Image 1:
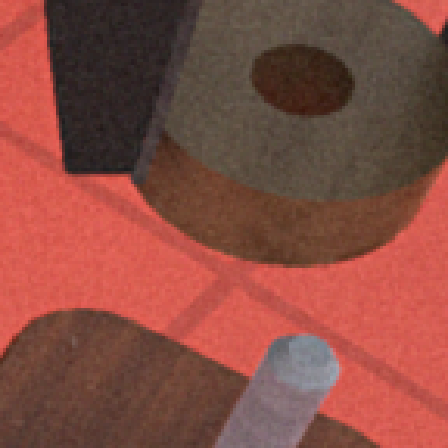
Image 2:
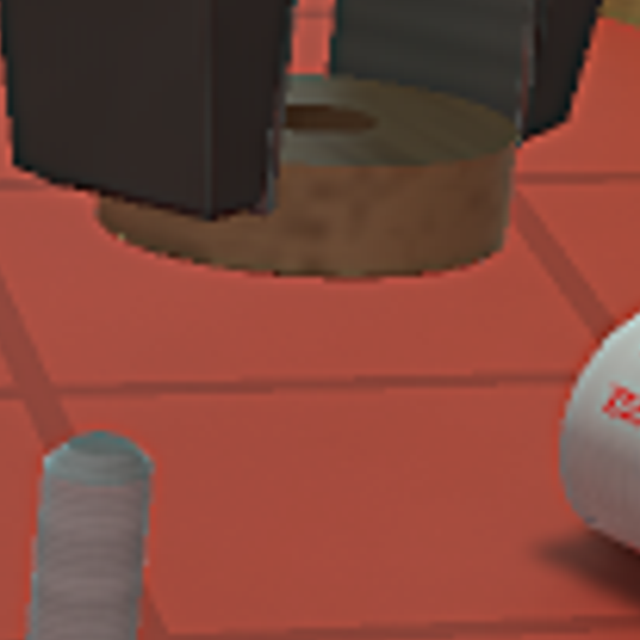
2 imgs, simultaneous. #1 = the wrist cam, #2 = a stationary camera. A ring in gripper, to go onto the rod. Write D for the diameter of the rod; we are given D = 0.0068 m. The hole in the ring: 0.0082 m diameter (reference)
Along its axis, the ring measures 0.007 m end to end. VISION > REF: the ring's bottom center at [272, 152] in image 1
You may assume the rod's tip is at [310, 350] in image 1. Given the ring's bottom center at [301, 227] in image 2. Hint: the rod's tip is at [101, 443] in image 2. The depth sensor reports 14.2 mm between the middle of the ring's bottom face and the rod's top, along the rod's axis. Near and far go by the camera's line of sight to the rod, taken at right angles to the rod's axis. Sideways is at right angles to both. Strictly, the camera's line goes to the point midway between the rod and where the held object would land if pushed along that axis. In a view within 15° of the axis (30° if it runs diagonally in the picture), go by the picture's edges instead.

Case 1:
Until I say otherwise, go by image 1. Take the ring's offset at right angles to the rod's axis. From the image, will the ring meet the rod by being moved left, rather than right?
No

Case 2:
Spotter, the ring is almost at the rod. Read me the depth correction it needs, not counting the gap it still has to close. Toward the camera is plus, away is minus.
+2.8 mm

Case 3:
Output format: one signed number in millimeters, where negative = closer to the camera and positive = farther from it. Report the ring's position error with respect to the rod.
2.8

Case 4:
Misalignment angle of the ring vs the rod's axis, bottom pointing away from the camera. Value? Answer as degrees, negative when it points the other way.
5

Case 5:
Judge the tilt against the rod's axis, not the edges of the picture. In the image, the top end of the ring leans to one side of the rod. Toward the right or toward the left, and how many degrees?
Toward the left, 3°

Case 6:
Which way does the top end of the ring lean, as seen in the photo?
Left
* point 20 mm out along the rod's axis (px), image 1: [419, 164]
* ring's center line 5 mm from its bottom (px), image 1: [293, 101]
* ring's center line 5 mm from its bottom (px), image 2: [310, 150]
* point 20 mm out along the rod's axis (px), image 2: [131, 138]
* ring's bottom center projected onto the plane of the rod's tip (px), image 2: [279, 440]
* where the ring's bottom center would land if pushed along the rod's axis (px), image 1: [210, 282]
